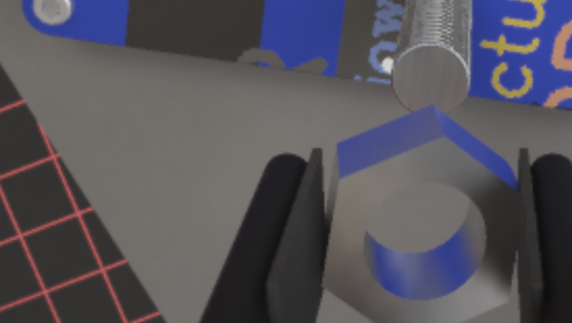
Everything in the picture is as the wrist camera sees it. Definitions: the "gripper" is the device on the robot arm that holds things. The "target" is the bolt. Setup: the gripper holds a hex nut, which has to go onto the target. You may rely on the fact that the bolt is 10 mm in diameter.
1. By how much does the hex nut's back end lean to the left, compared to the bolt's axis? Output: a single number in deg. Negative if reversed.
-9
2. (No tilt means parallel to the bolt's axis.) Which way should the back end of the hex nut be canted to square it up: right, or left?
It should be canted left.
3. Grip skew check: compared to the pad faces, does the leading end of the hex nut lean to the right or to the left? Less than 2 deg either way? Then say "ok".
left
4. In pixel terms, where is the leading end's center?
(414, 199)
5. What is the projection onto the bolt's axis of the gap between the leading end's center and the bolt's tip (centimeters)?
2.85
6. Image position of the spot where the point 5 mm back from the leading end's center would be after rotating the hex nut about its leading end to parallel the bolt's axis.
(411, 228)
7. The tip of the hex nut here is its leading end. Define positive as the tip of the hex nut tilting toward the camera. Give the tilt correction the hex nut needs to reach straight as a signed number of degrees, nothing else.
6
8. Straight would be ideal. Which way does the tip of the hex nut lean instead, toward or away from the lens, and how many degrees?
Away from the lens, 6°
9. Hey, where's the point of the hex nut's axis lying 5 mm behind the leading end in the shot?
(420, 223)
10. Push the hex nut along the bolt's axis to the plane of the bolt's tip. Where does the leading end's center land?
(429, 80)
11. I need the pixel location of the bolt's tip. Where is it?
(430, 80)
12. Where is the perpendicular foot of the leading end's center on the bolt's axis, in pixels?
(415, 199)
